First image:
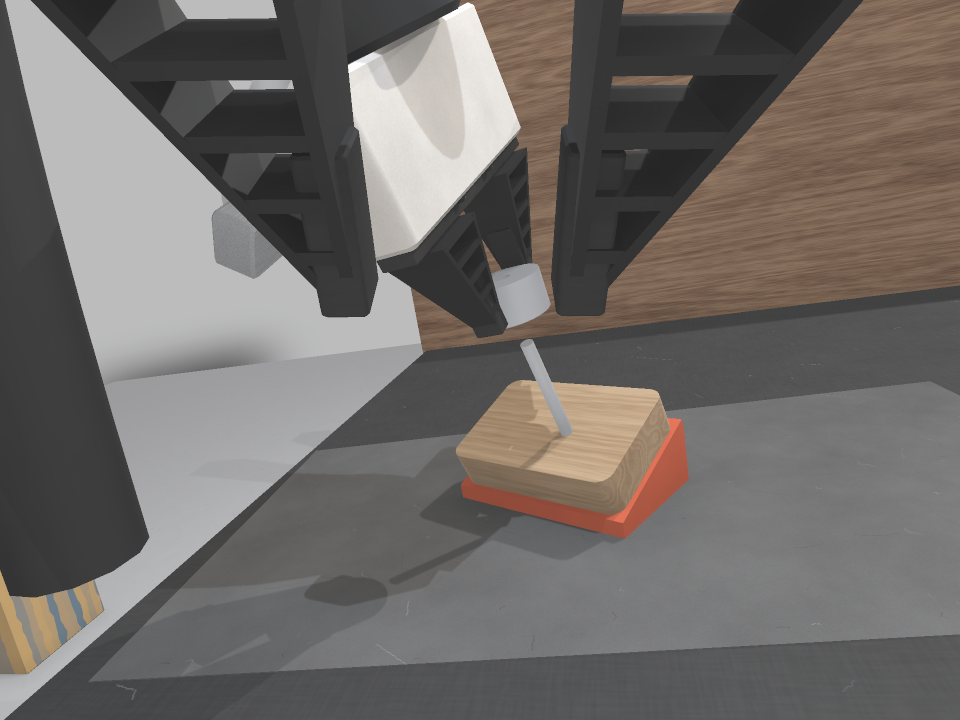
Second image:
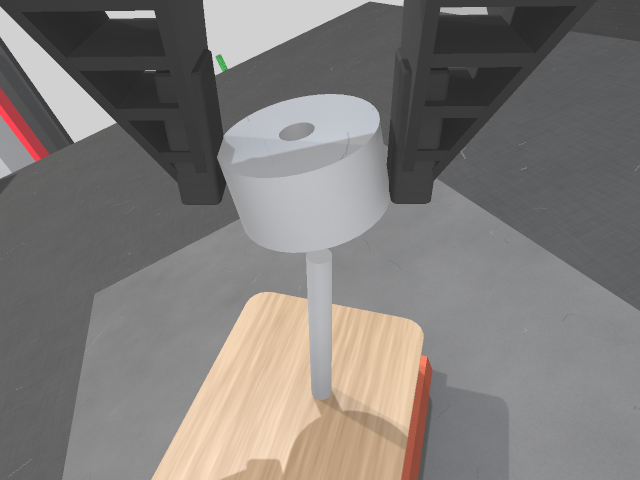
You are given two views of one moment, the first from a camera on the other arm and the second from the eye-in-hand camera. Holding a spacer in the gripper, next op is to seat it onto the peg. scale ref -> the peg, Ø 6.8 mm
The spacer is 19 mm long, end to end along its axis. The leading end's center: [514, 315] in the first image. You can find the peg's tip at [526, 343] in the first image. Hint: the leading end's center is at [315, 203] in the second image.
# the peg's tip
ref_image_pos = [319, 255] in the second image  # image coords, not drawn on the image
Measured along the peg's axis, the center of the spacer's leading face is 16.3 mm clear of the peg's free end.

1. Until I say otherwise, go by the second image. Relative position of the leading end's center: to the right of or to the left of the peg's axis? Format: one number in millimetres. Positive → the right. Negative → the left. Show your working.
Leading end at [315, 203], peg at [319, 255]
Gap along the axis ≈ 16.3 mm
Pushed straight on, it lands at [316, 255]
Its miss has a component of 2.5 px to the left
Scale that way ≈ 3.85 px/mm
Offset = 2.5 / 3.85 = 0.6 mm
Answer: -0.6
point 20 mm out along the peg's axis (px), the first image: [511, 309]
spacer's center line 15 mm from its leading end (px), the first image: [505, 286]
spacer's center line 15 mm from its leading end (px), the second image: [301, 149]
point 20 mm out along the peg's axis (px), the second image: [317, 190]
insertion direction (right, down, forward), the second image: [0.01, 0.78, 0.63]
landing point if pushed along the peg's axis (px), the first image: [526, 342]
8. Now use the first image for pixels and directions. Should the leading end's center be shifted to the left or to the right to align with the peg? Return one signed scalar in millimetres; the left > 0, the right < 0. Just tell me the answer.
0.3
